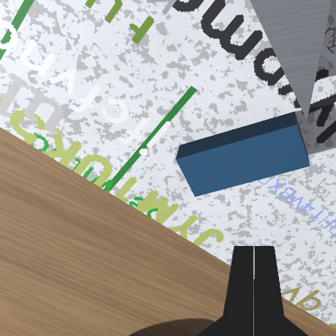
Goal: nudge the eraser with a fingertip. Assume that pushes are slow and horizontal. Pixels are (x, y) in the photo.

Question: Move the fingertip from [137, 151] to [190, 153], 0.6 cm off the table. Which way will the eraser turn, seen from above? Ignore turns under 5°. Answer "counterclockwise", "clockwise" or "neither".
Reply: neither
